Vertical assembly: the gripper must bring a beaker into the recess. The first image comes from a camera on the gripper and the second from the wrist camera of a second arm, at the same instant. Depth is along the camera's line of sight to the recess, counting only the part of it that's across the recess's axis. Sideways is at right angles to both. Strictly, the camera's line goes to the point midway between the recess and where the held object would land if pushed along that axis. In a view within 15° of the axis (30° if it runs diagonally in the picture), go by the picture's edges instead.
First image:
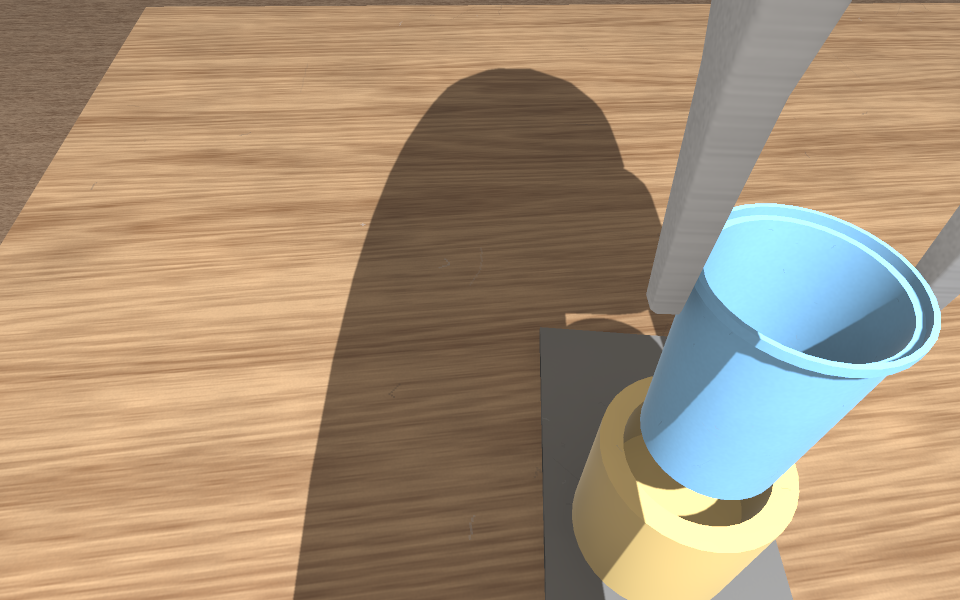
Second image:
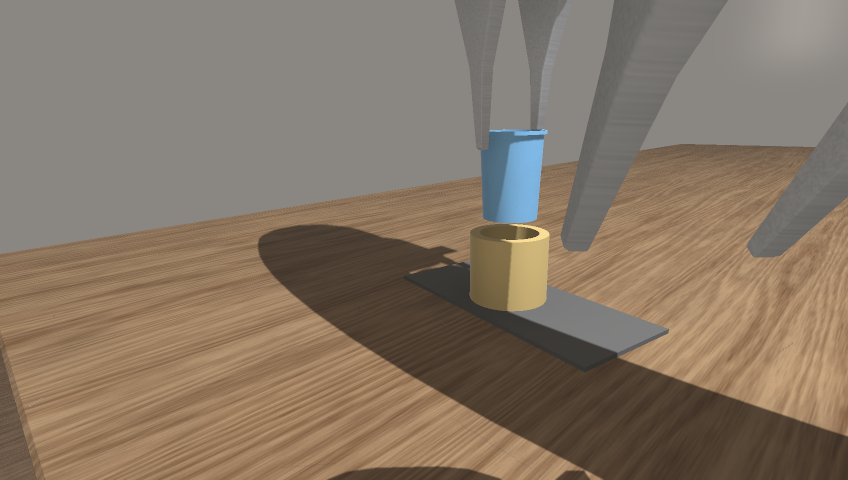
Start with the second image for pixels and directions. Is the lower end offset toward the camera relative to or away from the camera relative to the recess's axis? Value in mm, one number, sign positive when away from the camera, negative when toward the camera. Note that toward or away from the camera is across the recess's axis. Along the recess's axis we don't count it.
0.0
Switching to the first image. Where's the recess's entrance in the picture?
[697, 453]
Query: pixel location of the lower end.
[709, 433]
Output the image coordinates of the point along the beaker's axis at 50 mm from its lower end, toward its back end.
[809, 277]
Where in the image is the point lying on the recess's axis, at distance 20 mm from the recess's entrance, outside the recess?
[726, 407]
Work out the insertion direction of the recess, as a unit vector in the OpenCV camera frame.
[-0.05, 0.69, 0.72]
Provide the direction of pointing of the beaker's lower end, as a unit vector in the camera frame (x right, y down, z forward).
[-0.05, 0.69, 0.72]
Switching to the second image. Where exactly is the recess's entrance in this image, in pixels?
[509, 232]
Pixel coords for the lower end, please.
[509, 217]
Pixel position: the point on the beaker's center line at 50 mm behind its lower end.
[511, 131]
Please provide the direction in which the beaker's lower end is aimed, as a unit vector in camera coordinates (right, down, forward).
[0.02, 0.97, 0.25]
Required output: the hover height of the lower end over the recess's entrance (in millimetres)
9.2 mm
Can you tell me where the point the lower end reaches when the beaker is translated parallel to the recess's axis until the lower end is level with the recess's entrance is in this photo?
[509, 232]
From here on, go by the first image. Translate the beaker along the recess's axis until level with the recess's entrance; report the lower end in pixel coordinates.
[697, 453]
